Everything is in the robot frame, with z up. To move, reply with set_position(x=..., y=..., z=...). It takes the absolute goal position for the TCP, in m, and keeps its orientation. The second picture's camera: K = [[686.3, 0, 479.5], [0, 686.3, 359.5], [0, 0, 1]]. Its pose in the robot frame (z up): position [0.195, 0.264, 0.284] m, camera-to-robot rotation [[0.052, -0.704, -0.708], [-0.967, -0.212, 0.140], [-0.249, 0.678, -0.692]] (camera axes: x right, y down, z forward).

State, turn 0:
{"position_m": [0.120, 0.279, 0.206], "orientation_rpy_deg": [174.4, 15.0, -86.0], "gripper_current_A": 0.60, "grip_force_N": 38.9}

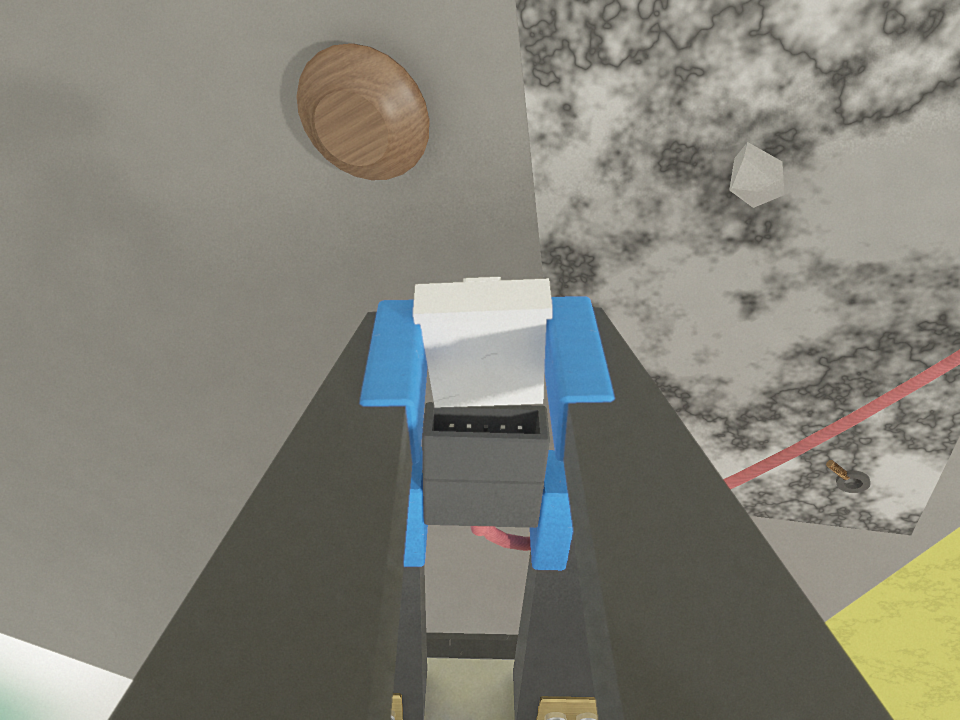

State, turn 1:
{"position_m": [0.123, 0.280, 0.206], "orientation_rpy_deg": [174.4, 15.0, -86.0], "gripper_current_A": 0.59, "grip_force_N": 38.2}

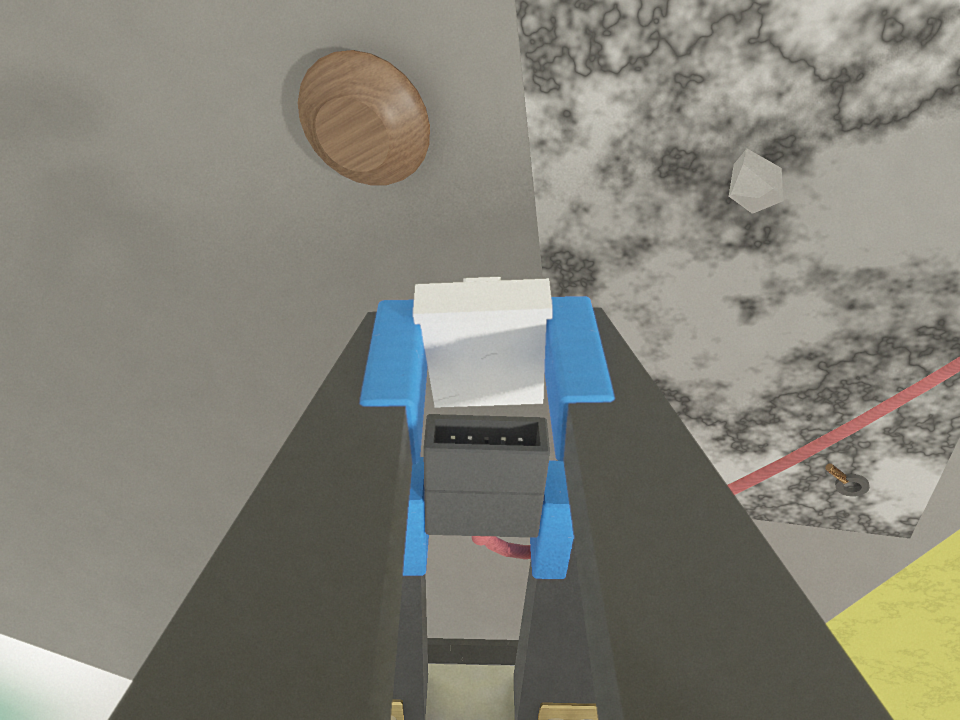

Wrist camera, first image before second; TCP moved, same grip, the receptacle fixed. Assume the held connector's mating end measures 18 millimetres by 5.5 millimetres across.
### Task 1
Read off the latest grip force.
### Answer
38.2 N
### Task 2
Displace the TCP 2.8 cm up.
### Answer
set_position(x=0.123, y=0.280, z=0.234)
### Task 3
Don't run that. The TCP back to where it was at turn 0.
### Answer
set_position(x=0.120, y=0.279, z=0.206)
